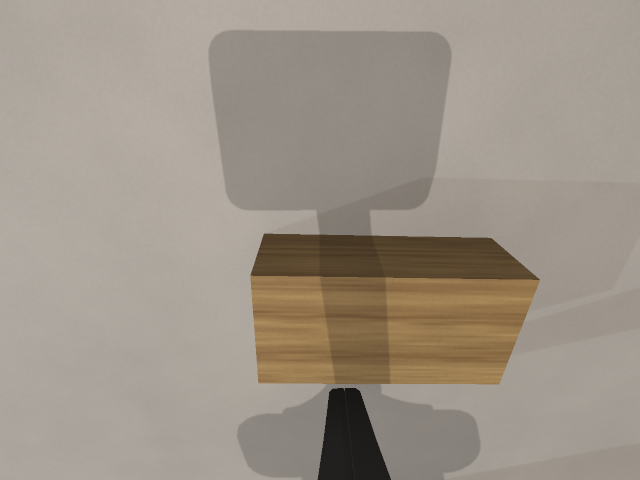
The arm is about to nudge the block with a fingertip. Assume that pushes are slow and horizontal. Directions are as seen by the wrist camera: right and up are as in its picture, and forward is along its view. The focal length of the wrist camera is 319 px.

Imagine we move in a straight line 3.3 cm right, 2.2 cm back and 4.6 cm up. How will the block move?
It slides, and turns counterclockwise by about 35° (seen from above).
